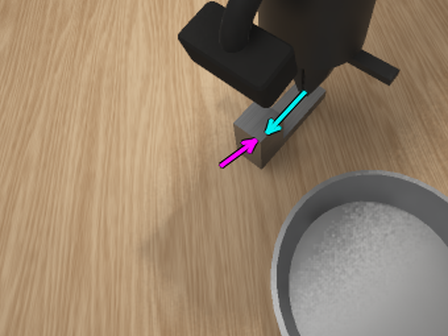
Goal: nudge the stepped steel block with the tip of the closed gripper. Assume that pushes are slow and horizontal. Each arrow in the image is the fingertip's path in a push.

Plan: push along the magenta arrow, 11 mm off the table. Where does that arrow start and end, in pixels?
From (221, 165) to (254, 140)

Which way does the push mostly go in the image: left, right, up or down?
right

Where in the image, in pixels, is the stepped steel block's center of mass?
(272, 125)

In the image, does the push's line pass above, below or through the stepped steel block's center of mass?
Through it

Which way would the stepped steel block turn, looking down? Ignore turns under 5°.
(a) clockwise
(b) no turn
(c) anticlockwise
b
